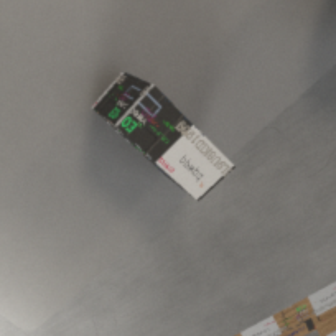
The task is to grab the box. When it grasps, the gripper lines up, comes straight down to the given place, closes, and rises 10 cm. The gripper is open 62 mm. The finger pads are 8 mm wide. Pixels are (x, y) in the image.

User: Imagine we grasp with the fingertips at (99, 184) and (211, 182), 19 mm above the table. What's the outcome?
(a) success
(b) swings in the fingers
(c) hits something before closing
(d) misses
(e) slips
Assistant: e
